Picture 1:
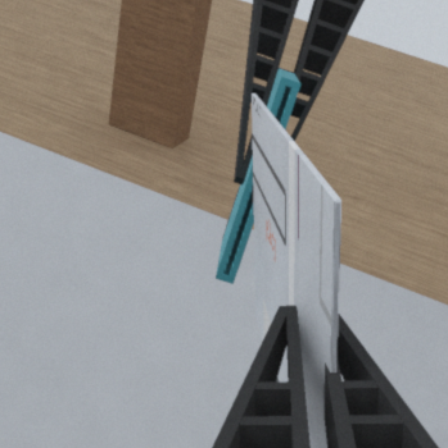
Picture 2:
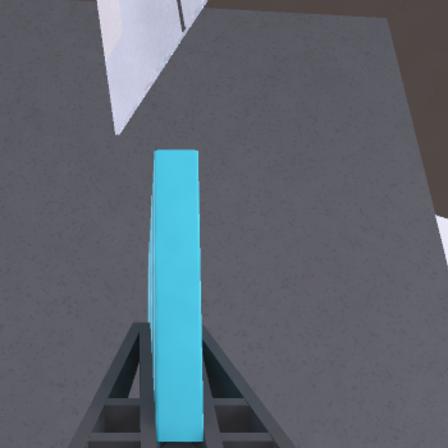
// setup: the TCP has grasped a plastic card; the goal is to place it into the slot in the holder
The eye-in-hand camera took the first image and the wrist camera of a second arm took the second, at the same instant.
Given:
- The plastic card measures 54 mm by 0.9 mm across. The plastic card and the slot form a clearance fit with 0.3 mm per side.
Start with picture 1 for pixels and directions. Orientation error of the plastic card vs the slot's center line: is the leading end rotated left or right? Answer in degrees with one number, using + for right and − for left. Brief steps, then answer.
Leading end at [255, 210]
50 mm back along its center line: [289, 293]
If it were straight, that would be at [253, 281]
The difference has a component of 35.6 px right
At about 5.8 px/mm, that's 35.6 / 5.8 = 6.1 mm
Its tail end leans asin(6.1 / 50) = 7° that way, so its leading end points left
So: -7
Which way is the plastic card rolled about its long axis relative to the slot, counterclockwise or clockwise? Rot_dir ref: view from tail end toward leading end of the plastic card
Counterclockwise
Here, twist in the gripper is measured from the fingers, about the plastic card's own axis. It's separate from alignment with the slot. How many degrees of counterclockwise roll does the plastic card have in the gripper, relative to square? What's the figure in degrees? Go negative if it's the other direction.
0
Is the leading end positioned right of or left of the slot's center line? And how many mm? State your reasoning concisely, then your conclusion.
Leading end at [255, 210], slot at [256, 185]
Gap along the axis ≈ 29.4 mm
Pushed straight in, it lands at [256, 184]
Its miss has a component of 0.1 px right
Scale that way ≈ 3.68 px/mm
Offset = 0.1 / 3.68 = 0.0 mm
So: 0.0 mm
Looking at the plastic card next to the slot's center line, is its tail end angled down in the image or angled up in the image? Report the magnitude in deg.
Down, 3 deg
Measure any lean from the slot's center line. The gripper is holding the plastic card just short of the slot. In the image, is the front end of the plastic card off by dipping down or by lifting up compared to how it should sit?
up
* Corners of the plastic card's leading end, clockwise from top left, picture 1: [251, 99], [255, 99], [259, 309], [255, 309]
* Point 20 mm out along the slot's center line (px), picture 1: [255, 202]
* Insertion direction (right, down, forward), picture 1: [-0.01, -0.34, 0.94]
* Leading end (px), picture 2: [165, 61]
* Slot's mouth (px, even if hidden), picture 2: [167, 226]
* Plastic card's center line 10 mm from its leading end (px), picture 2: [157, 10]
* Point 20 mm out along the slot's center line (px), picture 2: [165, 113]
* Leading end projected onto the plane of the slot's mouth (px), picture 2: [167, 226]
